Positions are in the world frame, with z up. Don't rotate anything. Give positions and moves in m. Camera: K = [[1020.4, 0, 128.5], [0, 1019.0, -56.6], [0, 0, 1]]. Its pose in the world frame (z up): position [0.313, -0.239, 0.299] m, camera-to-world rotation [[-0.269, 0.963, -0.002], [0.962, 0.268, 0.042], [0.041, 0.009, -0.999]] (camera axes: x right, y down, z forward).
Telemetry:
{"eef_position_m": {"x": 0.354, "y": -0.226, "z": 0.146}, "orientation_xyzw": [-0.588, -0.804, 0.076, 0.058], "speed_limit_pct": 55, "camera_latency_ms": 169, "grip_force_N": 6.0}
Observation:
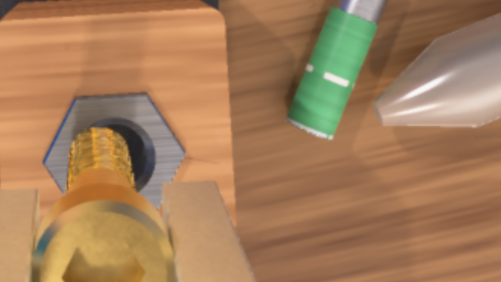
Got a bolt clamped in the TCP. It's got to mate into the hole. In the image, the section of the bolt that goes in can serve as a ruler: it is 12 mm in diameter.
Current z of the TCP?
0.146 m
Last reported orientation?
[-0.588, -0.804, 0.076, 0.058]
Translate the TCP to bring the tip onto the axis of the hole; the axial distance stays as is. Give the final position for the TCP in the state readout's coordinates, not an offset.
{"x": 0.354, "y": -0.223, "z": 0.146}
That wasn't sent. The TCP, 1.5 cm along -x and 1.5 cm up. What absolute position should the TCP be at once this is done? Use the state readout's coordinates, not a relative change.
{"x": 0.339, "y": -0.226, "z": 0.161}
